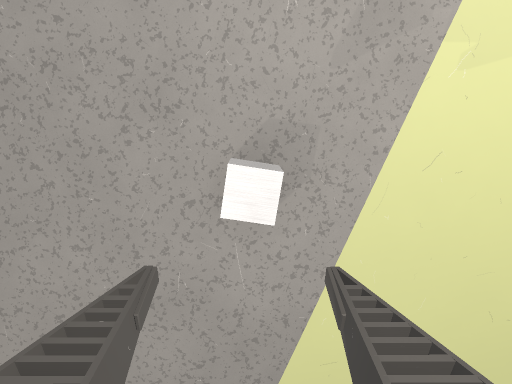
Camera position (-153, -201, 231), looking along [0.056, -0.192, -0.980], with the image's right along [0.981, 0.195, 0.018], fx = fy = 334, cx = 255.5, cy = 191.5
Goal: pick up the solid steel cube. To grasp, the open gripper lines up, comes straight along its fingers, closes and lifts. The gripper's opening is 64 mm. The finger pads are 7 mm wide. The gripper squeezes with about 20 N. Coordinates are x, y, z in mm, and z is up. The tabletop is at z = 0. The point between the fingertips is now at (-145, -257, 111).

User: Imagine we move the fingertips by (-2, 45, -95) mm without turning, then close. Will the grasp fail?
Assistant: Yes

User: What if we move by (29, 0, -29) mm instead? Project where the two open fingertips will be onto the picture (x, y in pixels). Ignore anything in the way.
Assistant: (235, 257) and (370, 257)

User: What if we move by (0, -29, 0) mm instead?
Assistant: (147, 339) and (308, 339)
